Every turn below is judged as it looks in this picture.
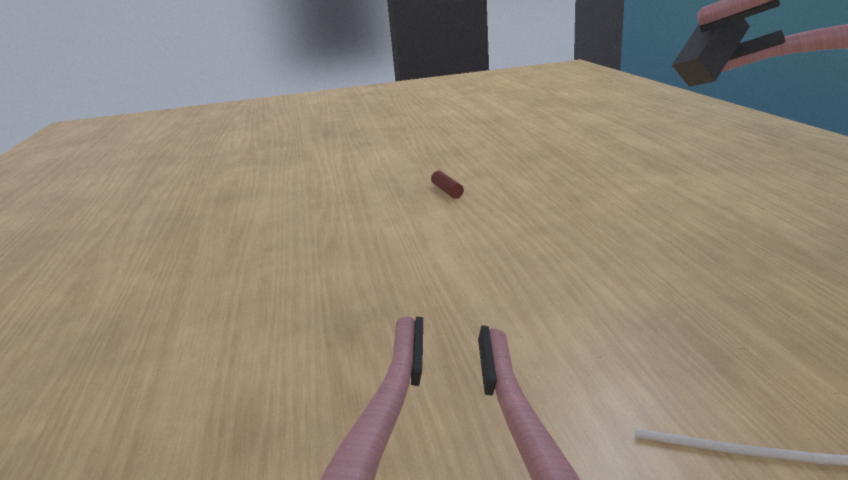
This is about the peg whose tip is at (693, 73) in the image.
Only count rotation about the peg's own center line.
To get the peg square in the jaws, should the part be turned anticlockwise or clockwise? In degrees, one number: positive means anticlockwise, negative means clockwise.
-22
